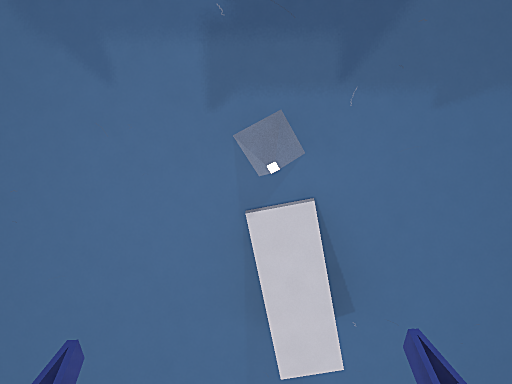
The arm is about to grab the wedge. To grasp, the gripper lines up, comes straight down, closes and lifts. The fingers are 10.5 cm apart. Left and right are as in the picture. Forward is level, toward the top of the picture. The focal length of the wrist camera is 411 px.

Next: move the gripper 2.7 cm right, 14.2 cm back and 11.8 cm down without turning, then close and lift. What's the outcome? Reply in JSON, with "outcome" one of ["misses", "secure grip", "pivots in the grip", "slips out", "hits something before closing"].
{"outcome": "slips out"}
